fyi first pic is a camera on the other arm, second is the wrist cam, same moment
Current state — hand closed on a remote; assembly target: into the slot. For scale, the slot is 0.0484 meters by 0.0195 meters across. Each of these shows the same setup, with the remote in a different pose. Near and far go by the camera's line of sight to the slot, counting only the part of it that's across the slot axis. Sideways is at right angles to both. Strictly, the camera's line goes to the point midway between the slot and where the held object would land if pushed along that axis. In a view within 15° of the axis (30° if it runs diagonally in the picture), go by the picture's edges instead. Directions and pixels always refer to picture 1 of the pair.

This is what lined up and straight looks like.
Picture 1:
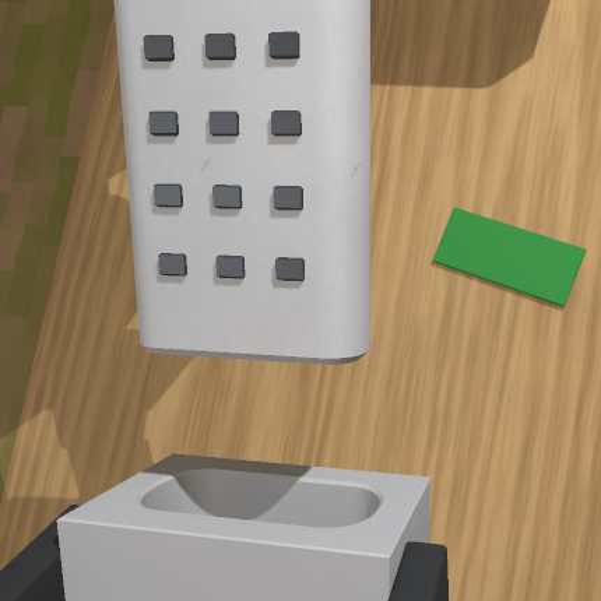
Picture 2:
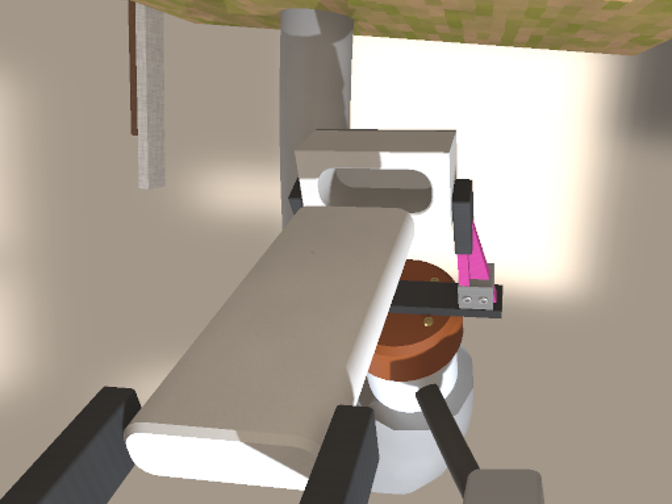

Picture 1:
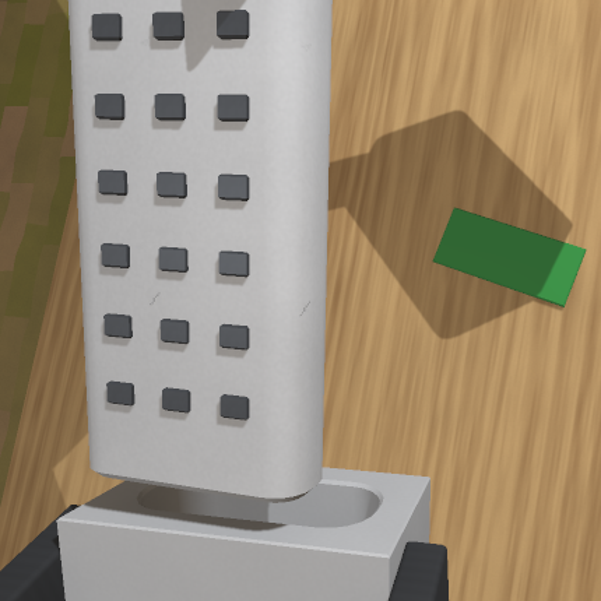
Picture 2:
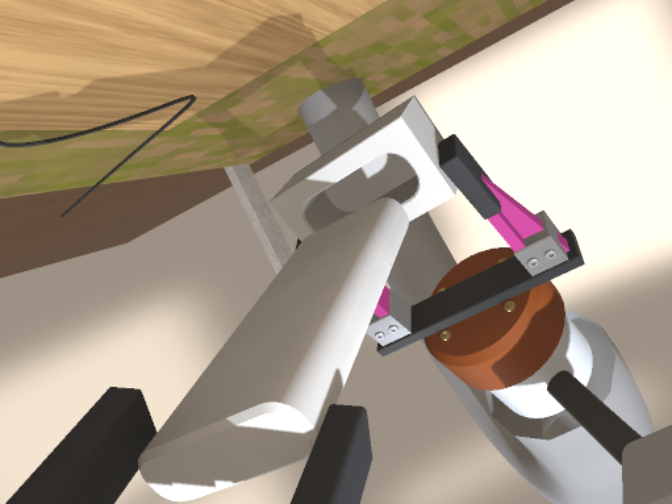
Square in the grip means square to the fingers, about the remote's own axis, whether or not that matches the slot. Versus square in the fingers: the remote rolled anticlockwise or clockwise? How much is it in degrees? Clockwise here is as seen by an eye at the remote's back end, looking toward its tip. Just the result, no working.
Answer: Anticlockwise, 29.0 deg

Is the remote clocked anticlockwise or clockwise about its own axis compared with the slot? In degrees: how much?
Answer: Clockwise, 3.2 deg
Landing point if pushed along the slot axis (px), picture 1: (208, 510)
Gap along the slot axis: 6.9 mm

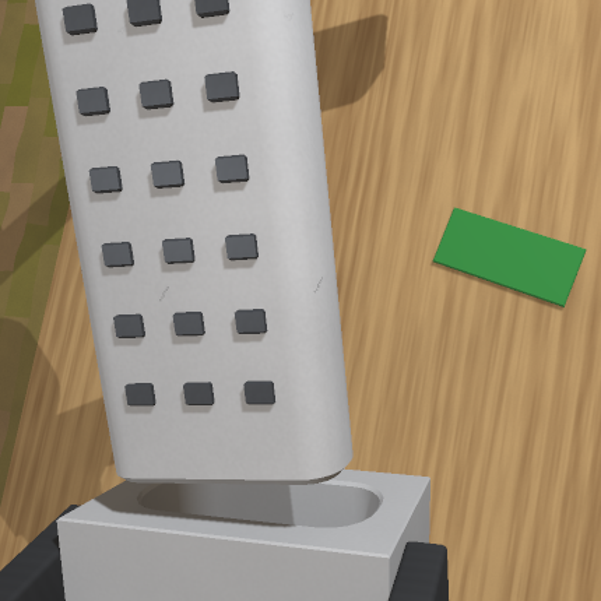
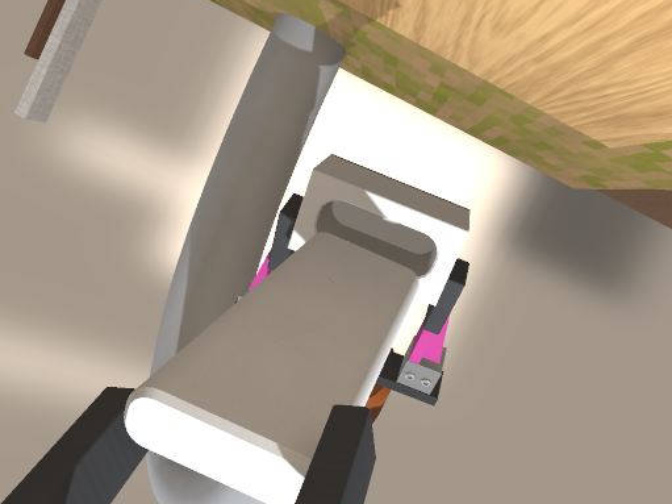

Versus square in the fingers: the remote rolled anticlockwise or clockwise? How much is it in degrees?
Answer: Clockwise, 22.7 deg

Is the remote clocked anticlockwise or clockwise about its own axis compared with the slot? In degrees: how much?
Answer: Clockwise, 0.3 deg
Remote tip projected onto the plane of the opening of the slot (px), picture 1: (238, 513)
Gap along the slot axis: 8.8 mm

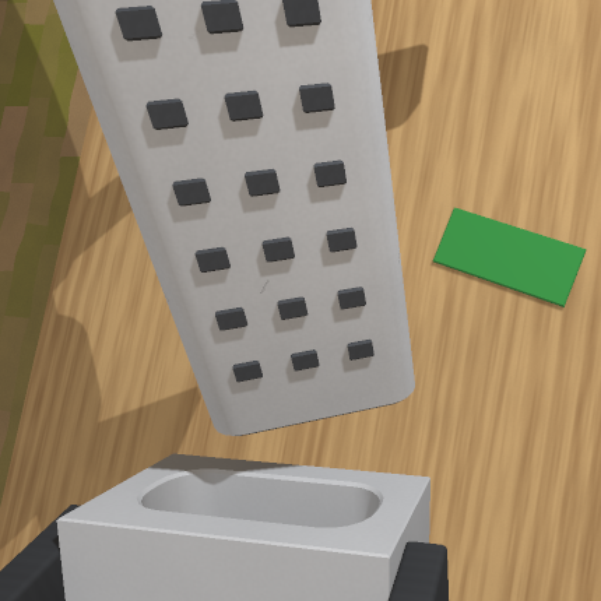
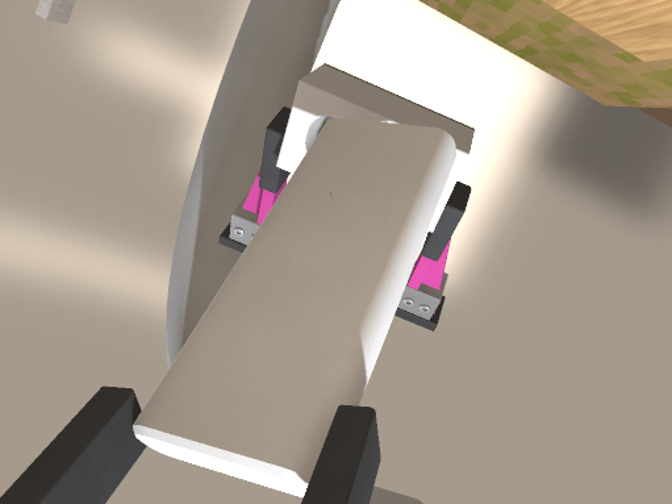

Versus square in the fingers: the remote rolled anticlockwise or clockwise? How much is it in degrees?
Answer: Anticlockwise, 2.0 deg

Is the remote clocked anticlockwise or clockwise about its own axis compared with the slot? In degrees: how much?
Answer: Anticlockwise, 24.0 deg
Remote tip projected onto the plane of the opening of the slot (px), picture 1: (319, 466)
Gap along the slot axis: 15.4 mm

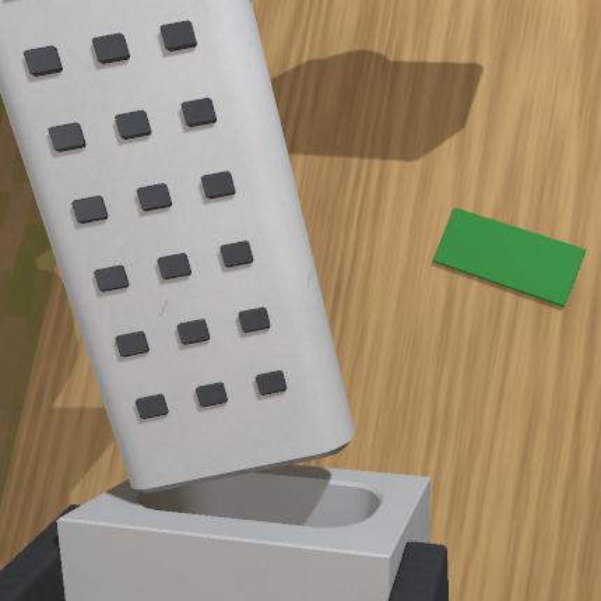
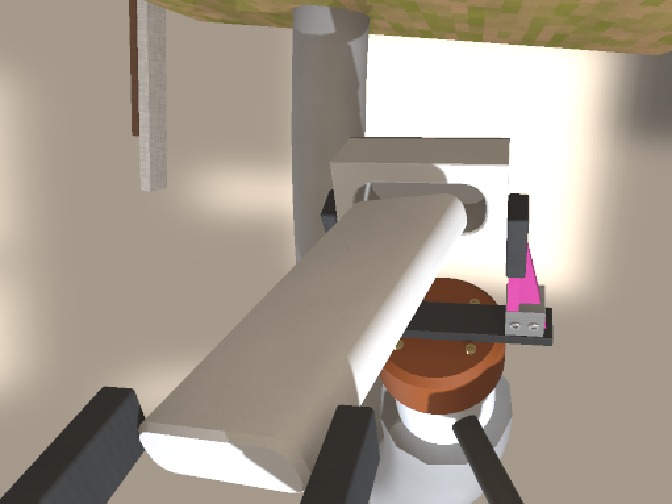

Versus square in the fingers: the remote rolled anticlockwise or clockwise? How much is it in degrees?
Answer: Anticlockwise, 13.1 deg

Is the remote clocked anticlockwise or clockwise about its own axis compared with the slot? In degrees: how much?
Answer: Anticlockwise, 12.8 deg
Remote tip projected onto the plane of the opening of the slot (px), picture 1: (249, 493)
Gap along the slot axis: 6.7 mm
